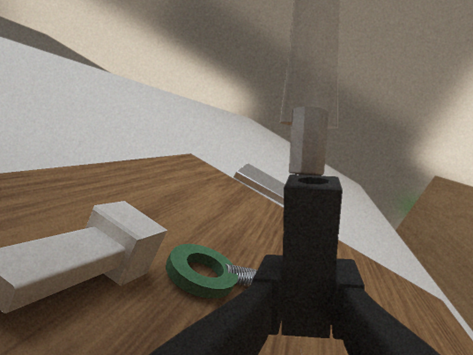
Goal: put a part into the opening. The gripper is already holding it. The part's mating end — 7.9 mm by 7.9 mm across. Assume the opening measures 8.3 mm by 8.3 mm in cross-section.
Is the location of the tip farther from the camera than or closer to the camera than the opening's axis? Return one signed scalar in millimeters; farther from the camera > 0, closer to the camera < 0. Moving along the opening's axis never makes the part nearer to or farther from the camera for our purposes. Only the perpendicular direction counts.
-10
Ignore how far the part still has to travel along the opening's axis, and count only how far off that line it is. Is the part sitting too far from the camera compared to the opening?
No
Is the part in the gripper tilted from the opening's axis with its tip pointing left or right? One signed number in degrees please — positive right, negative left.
-1
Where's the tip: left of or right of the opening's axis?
Left
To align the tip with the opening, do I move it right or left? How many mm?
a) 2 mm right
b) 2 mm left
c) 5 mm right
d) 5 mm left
a
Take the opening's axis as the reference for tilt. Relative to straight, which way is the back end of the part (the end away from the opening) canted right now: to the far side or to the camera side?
Far side
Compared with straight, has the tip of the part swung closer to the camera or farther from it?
closer
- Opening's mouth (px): (313, 180)
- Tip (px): (306, 174)
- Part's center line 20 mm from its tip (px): (311, 85)
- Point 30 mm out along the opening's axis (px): (320, 54)
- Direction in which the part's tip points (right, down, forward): [-0.06, 0.99, 0.08]
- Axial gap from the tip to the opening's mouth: 4 mm
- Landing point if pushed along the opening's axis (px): (305, 189)
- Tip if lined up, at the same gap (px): (314, 166)
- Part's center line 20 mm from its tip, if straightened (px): (310, 79)
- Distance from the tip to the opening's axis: 10 mm
